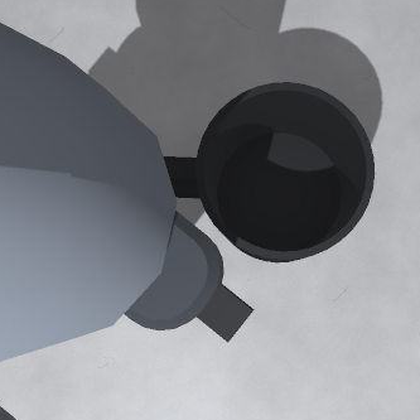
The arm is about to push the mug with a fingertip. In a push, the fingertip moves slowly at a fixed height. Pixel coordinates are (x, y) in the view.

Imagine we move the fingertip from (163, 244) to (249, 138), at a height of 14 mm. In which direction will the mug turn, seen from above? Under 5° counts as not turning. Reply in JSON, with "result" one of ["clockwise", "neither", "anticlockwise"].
{"result": "clockwise"}
